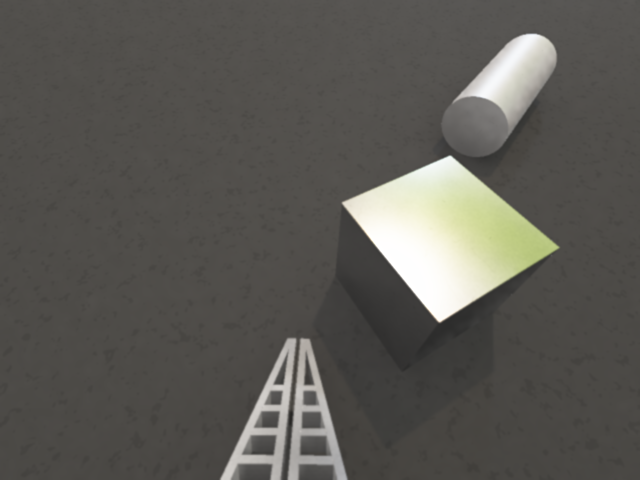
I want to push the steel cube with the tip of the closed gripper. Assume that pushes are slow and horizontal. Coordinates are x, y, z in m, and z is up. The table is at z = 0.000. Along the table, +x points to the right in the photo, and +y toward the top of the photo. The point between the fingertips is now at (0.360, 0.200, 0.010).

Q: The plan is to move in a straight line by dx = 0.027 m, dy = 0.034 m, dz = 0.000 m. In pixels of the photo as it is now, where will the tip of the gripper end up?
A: (358, 273)

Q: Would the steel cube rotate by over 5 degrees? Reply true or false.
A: true

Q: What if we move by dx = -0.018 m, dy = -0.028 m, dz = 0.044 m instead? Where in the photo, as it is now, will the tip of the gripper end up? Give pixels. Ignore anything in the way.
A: (219, 394)

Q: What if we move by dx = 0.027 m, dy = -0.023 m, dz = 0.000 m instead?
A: (368, 405)

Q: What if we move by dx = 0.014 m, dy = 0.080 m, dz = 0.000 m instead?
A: (329, 199)

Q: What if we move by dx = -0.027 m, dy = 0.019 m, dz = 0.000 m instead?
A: (238, 301)

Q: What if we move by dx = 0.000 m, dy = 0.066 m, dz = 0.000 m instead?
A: (303, 219)
